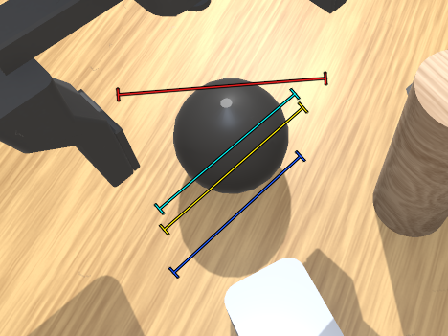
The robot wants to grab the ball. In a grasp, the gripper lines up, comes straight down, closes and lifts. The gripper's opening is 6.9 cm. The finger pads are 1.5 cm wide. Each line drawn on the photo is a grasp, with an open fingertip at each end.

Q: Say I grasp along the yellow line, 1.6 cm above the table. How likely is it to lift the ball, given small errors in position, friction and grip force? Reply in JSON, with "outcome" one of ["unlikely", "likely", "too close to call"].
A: {"outcome": "likely"}
